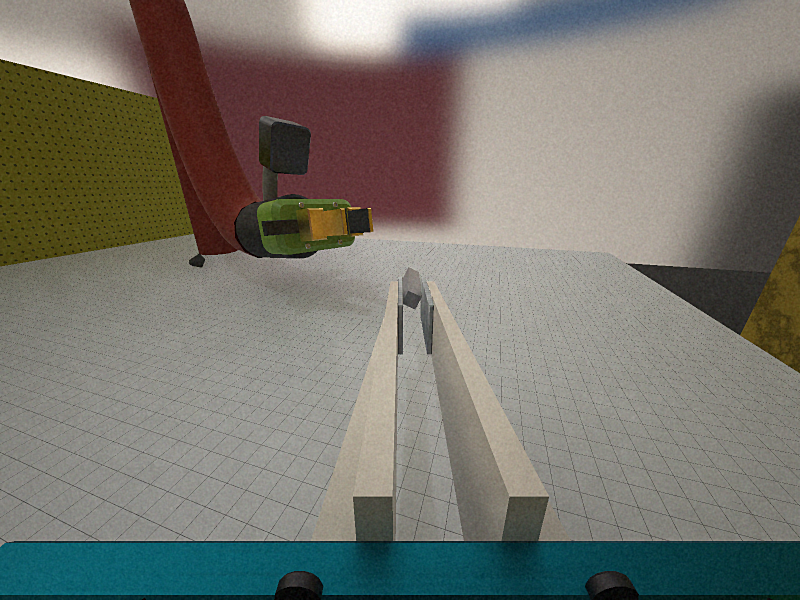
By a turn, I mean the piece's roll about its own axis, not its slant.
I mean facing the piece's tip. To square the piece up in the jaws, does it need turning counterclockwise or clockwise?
clockwise
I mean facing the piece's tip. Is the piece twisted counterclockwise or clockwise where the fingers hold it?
counterclockwise
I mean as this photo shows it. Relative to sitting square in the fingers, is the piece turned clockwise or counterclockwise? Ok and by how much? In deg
clockwise, 25 degrees
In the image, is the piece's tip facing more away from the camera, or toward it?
away
